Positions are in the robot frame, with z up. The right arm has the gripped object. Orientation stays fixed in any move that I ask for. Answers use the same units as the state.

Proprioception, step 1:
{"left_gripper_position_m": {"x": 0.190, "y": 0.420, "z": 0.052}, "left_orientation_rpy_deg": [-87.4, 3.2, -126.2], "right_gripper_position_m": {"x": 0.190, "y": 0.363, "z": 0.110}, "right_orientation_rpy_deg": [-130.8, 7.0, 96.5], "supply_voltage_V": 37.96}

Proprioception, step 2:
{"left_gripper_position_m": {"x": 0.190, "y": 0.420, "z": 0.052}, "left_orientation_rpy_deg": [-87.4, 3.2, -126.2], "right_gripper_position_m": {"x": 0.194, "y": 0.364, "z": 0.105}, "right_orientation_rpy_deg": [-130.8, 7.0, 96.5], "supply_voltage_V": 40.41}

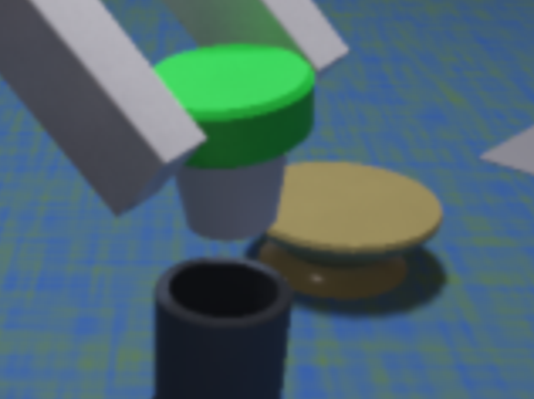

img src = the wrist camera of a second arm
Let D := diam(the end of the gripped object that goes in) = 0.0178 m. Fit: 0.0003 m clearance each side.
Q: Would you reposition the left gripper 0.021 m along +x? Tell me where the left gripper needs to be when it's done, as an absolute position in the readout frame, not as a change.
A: {"x": 0.211, "y": 0.420, "z": 0.052}
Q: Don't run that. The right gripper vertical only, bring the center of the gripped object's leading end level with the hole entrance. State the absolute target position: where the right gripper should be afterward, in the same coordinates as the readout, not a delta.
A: {"x": 0.194, "y": 0.364, "z": 0.091}
